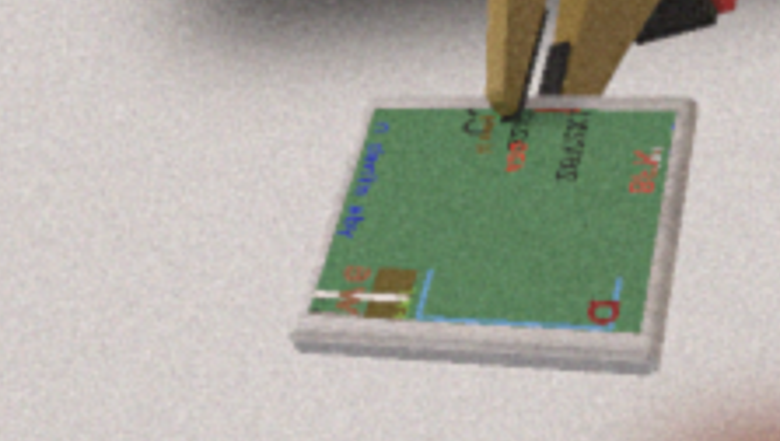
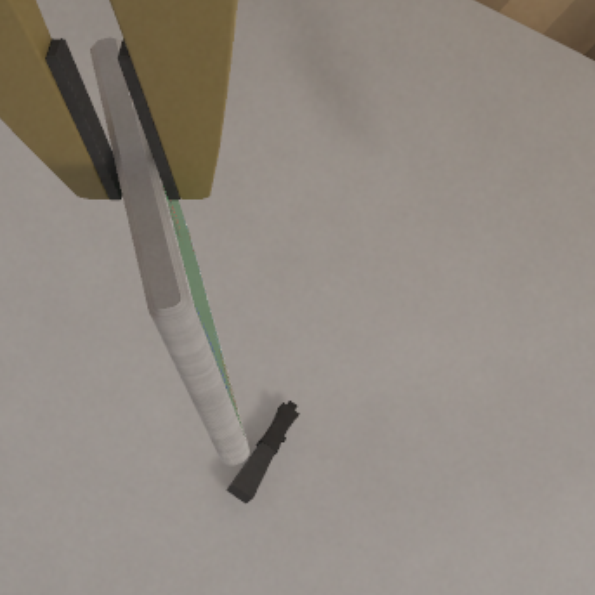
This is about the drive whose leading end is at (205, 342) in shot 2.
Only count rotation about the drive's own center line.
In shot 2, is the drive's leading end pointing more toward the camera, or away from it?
away
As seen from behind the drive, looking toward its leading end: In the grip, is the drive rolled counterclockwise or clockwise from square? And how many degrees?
18.9° counterclockwise
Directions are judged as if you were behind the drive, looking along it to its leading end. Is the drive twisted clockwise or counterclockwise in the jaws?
counterclockwise
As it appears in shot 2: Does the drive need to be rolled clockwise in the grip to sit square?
yes
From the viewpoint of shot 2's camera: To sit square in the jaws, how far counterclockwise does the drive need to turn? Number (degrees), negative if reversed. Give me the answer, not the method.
-18.9
